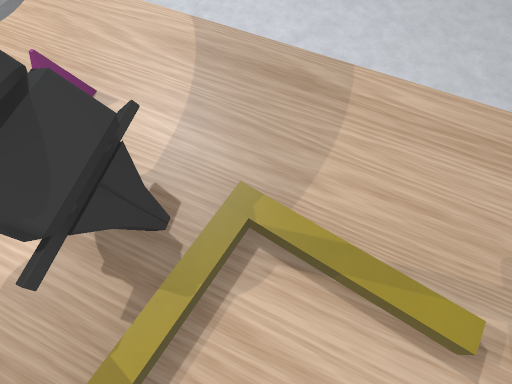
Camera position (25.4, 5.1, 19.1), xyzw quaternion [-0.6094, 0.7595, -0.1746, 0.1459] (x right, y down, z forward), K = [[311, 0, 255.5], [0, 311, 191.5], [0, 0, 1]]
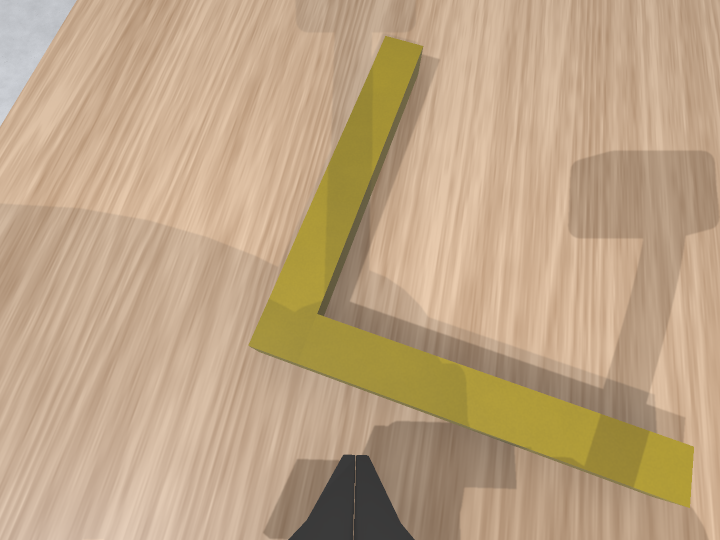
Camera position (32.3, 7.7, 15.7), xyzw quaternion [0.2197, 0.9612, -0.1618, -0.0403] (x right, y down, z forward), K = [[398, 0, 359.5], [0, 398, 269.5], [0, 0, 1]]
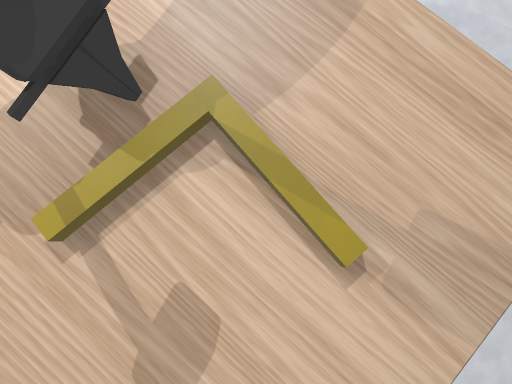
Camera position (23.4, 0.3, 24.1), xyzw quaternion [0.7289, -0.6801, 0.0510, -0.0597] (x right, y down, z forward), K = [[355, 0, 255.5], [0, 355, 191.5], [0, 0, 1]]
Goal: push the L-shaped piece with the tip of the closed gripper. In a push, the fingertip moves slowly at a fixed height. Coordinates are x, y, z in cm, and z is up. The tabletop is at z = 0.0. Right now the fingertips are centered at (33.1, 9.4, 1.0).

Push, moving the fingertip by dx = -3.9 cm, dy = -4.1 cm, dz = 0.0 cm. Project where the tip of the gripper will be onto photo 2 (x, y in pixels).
(401, 311)

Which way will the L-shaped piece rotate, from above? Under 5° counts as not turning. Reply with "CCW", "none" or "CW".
none

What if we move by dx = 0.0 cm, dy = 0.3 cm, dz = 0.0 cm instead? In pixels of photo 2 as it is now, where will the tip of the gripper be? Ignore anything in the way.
(359, 478)

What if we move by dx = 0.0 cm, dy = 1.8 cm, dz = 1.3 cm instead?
(382, 539)
